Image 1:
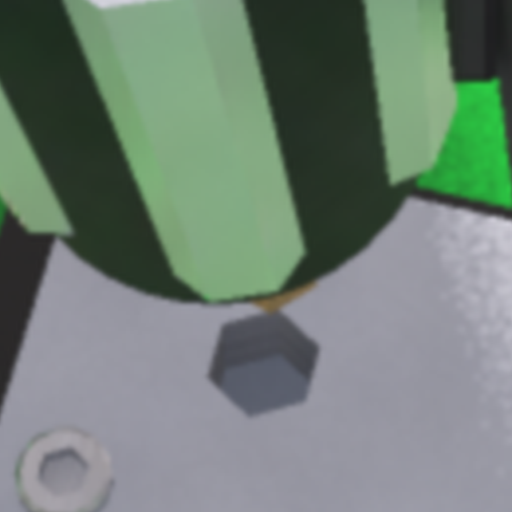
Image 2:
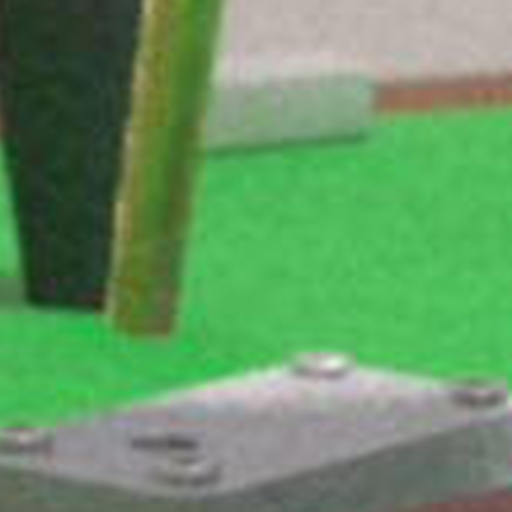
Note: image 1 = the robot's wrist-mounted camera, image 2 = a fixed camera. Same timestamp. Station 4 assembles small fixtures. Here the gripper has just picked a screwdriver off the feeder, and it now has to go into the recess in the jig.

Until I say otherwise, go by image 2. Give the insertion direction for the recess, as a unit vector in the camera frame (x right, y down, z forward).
[-0.05, 0.96, 0.27]
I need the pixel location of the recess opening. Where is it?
(163, 443)
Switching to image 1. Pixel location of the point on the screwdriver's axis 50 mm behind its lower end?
(207, 43)
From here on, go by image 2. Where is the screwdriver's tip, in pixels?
(139, 329)
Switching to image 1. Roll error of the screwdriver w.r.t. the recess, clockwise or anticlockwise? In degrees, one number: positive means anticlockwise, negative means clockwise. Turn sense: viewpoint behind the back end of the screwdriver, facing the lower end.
+15
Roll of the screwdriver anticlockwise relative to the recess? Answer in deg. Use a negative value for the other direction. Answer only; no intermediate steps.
+15
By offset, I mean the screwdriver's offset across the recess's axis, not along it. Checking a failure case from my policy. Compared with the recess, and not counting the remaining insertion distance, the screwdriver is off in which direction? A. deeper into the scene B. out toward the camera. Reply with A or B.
A
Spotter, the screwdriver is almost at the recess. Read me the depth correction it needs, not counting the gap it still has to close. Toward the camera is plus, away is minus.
+2.7 mm
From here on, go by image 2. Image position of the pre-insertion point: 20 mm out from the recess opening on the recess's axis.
(163, 236)
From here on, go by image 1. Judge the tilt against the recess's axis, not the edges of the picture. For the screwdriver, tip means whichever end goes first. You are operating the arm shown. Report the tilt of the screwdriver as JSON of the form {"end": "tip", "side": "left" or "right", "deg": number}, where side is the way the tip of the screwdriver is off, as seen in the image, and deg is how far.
{"end": "tip", "side": "right", "deg": 3}
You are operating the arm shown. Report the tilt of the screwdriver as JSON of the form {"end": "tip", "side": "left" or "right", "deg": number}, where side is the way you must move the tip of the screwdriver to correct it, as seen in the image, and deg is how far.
{"end": "tip", "side": "left", "deg": 3}
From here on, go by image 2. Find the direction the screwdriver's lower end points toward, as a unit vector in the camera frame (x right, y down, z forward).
[-0.20, 0.92, 0.35]
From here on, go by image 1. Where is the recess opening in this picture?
(263, 362)
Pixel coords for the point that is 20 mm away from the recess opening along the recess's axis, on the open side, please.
(257, 244)
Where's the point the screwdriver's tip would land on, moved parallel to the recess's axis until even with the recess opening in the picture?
(273, 324)
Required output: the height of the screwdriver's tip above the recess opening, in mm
10.7 mm
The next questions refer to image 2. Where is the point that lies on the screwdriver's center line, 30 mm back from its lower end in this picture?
(182, 21)
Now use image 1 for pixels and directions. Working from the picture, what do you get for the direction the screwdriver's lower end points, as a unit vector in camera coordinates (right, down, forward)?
[0.05, 0.39, 0.92]
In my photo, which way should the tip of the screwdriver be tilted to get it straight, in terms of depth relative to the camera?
Toward the camera
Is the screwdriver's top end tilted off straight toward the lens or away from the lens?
Toward the lens, 10 degrees.
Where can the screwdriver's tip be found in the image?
(270, 261)
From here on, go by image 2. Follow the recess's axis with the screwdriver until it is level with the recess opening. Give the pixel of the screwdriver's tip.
(139, 439)
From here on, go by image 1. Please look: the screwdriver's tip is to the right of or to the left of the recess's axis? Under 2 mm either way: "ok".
ok
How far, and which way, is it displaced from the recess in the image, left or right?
0.8 mm right
